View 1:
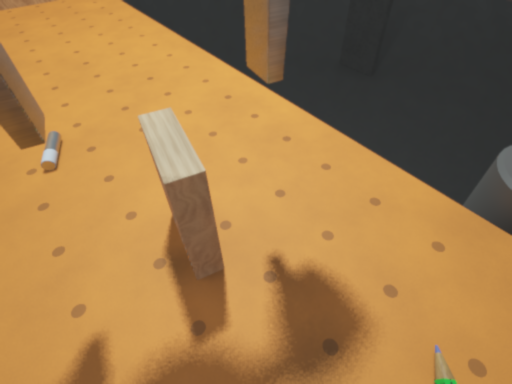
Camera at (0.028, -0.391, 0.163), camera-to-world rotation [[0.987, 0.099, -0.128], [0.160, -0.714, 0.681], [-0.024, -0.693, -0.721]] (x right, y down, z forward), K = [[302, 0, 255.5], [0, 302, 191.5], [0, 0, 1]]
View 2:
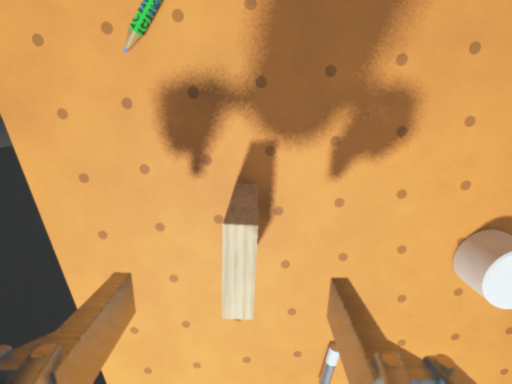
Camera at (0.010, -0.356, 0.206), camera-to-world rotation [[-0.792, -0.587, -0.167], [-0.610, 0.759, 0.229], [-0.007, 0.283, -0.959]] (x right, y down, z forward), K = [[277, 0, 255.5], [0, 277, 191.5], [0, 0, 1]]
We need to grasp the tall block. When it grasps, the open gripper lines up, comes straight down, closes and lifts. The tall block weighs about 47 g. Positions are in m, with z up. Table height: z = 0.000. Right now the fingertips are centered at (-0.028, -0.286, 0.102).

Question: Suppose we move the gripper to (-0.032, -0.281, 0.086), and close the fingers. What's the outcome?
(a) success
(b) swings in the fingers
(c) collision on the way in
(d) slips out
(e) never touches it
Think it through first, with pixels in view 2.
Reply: Open fingertips: (147, 284) and (318, 288)
Their height above the table: 0.086 m
Way in: clear.
Between the pads: nothing. They close 0.007 m short of it.
Answer: e
